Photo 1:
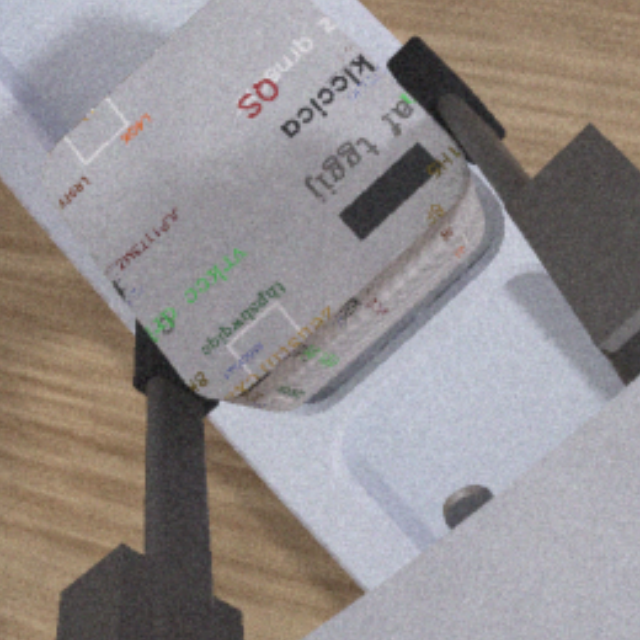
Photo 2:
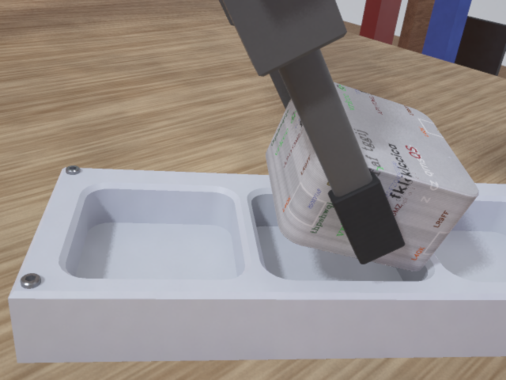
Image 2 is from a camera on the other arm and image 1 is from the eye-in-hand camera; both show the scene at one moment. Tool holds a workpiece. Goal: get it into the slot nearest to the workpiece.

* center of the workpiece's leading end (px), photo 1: (295, 222)
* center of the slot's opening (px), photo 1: (306, 222)
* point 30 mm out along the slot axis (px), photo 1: (274, 229)
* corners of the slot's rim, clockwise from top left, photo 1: (309, 17), (513, 228), (300, 423), (115, 216)
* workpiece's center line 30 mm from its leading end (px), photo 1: (249, 180)
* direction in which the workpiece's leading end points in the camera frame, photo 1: [0.37, 0.26, 0.89]
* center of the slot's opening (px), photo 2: (333, 229)
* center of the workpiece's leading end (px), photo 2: (339, 206)
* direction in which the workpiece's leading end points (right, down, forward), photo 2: [-0.36, 0.76, 0.54]
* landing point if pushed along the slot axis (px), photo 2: (335, 229)
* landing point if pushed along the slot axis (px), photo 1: (305, 220)
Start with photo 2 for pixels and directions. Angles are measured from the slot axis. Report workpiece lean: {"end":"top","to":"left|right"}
{"end":"top","to":"right"}
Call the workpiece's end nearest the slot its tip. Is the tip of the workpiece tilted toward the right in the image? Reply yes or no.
no
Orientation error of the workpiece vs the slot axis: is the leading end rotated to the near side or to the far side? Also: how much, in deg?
far side, 2.8 degrees
